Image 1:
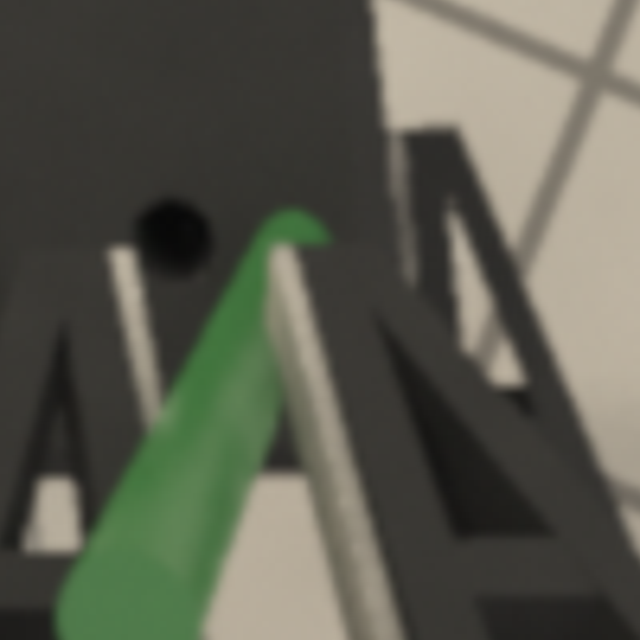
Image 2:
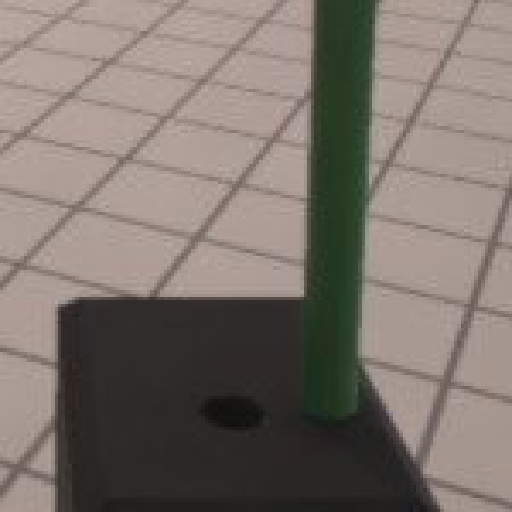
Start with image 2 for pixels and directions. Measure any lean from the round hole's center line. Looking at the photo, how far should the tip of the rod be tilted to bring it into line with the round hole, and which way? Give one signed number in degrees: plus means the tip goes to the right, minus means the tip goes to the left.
-3°
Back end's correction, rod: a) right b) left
a
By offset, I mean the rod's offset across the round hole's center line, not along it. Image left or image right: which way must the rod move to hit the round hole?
Image left
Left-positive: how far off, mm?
-6.8 mm
